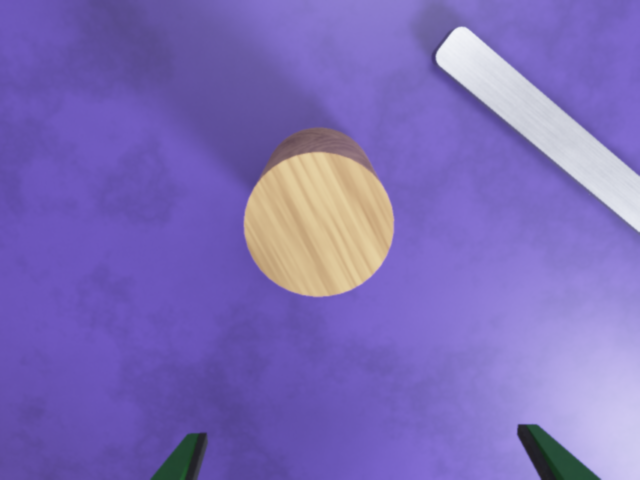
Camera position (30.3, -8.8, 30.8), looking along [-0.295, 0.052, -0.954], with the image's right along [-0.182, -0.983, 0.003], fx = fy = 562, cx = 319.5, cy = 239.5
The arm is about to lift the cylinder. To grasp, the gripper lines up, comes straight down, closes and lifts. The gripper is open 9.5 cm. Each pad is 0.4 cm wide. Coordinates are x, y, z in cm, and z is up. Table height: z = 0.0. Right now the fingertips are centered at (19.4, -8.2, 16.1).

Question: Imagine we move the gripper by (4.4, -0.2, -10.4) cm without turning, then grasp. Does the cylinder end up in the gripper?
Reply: Yes.

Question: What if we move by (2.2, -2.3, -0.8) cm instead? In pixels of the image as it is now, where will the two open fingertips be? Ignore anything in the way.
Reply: (269, 347) and (578, 338)
